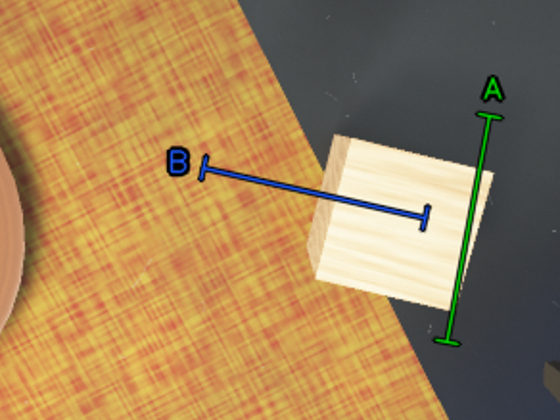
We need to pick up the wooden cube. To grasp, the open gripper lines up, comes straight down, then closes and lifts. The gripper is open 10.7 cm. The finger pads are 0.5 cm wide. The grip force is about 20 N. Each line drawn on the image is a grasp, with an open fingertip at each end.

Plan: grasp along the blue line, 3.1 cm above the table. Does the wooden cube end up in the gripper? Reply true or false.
false
